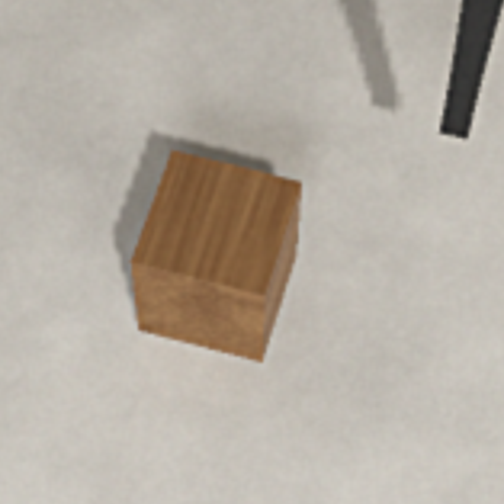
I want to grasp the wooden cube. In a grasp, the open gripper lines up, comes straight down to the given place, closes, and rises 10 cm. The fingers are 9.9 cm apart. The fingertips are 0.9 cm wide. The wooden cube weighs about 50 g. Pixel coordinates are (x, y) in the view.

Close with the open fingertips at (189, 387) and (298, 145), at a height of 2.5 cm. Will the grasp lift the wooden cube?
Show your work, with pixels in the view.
Way in: clear.
The fingers overlap it by 1.9 cm from their tips.
Width at the pads: 4.4 cm
Once gripped, the pads press on it about 5° from head-on.
Weight: about 50 g
Center of mass: (218, 258), 1.0 cm horizontally from the middle of where it's gripped
The pads can hold that.
Answer: Yes.
